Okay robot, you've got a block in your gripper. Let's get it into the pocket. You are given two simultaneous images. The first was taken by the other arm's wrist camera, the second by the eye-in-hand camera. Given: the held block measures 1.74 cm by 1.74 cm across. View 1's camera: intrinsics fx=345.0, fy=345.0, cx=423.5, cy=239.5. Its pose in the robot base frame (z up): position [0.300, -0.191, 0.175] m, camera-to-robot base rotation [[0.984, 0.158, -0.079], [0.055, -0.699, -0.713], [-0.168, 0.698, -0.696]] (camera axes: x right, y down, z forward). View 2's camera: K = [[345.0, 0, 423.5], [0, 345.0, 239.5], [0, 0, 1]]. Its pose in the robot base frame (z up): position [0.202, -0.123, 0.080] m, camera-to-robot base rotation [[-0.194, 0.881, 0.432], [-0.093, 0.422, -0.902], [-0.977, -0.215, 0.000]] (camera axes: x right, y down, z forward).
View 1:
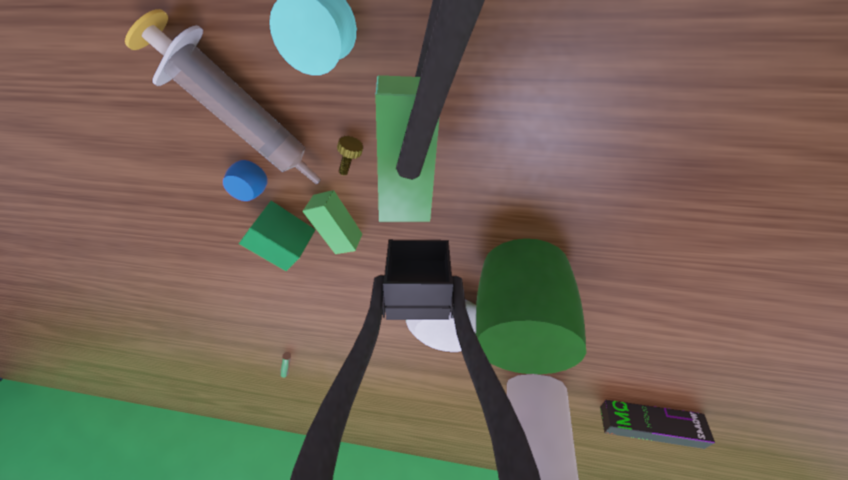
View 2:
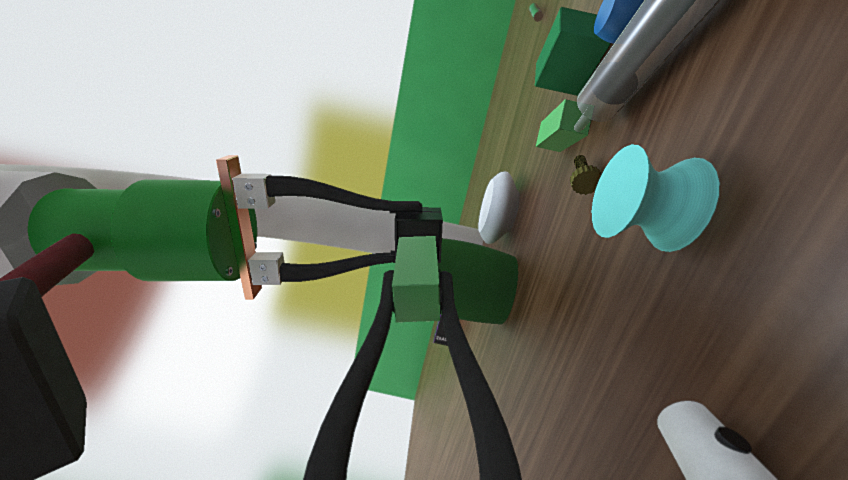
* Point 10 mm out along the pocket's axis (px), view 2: [418, 248]
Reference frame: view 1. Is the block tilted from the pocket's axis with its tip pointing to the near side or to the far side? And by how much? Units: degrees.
0°
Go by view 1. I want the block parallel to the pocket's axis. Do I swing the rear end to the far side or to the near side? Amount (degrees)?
0°
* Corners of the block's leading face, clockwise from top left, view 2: [399, 237], [435, 235], [436, 267], [401, 268]
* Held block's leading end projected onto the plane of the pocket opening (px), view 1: [405, 260]
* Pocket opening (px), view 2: [418, 241]
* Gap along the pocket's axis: 2.6 cm
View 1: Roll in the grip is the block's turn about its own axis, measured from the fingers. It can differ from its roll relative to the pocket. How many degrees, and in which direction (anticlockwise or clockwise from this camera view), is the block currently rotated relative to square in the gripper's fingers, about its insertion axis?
4°, anticlockwise
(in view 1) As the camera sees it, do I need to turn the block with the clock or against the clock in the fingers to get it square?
with
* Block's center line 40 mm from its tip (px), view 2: [416, 300]
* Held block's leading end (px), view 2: [418, 252]
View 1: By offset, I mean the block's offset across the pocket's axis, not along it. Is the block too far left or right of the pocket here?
left
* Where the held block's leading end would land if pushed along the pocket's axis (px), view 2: [418, 232]
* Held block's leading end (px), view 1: [403, 207]
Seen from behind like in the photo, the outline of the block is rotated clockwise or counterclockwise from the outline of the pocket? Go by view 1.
counterclockwise
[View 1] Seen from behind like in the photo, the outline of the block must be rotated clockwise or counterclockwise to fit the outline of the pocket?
clockwise
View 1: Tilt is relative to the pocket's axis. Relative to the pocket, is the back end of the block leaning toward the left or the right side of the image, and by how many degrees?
Toward the right side, 2 degrees
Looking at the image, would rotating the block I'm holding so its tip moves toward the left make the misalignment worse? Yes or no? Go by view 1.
Yes
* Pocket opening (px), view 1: [418, 260]
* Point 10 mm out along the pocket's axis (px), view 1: [418, 241]
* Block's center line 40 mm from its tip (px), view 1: [407, 92]
